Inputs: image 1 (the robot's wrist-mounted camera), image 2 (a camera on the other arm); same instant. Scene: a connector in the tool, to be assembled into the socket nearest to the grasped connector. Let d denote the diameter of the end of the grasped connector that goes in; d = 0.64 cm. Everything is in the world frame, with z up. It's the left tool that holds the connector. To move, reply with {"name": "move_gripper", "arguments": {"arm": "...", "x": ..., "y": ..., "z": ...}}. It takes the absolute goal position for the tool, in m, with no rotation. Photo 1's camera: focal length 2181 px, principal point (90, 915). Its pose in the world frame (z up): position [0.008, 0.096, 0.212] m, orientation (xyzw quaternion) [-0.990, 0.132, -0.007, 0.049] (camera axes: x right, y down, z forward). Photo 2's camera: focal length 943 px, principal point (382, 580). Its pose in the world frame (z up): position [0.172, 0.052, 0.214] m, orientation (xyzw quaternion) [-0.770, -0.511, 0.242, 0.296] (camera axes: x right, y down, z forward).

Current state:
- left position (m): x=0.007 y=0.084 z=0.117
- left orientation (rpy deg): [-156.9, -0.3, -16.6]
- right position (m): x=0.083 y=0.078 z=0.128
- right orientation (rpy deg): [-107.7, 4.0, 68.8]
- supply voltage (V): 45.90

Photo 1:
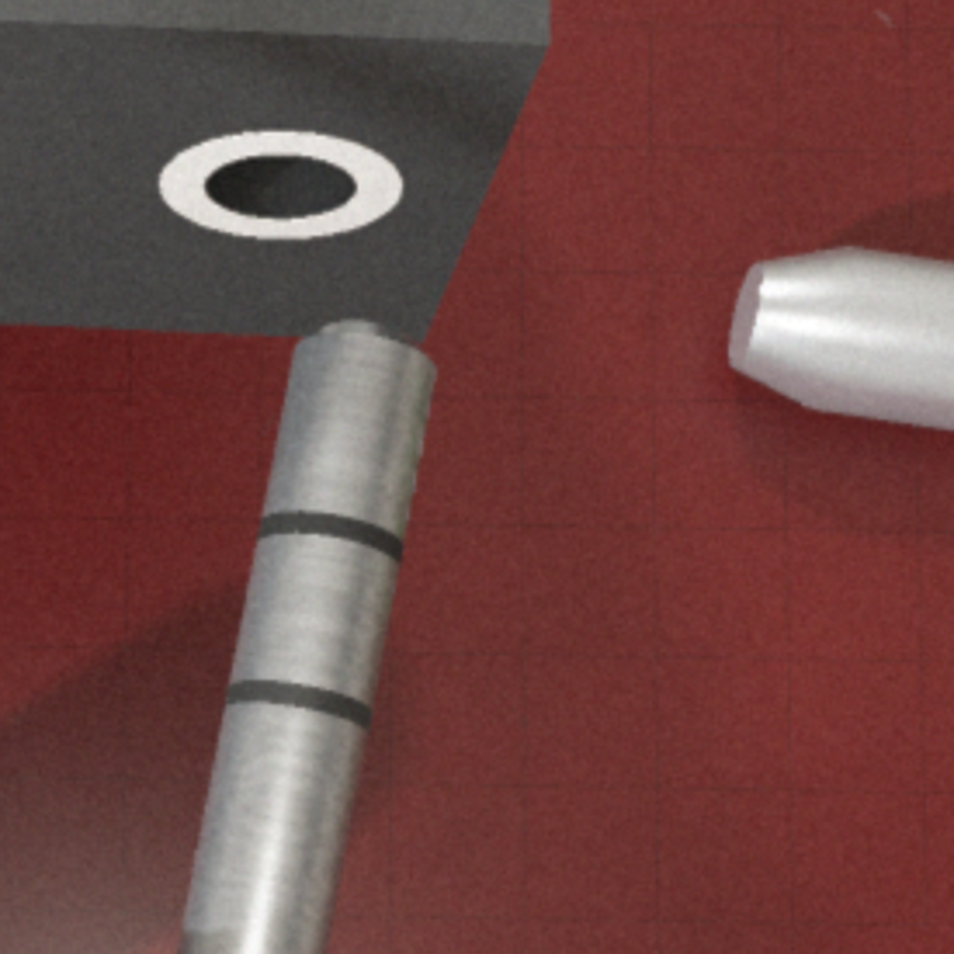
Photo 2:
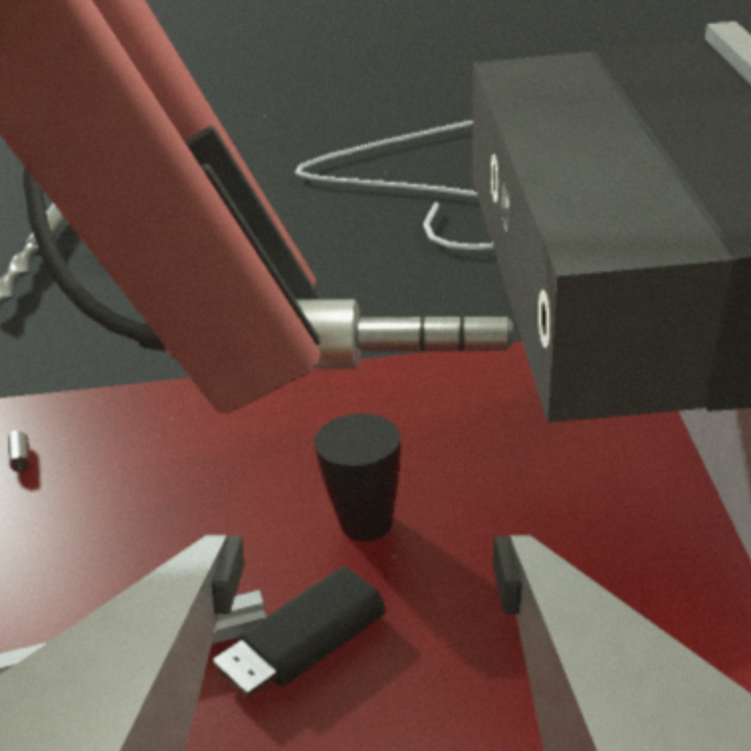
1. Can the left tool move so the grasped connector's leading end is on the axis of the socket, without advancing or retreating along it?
{"name": "move_gripper", "arguments": {"arm": "left", "x": 0.003, "y": 0.085, "z": 0.117}}

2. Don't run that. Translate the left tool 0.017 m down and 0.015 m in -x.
{"name": "move_gripper", "arguments": {"arm": "left", "x": -0.008, "y": 0.084, "z": 0.100}}
